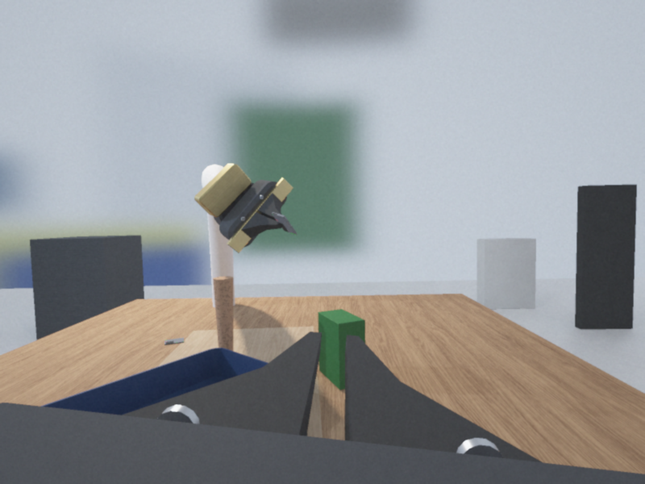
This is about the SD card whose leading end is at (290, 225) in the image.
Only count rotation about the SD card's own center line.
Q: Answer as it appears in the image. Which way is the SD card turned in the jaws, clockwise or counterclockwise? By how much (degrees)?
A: clockwise, 11°
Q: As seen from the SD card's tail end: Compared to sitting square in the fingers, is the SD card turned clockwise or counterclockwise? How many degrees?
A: counterclockwise, 11°
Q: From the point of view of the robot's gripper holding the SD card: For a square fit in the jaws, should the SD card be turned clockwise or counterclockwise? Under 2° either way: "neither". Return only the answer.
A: clockwise
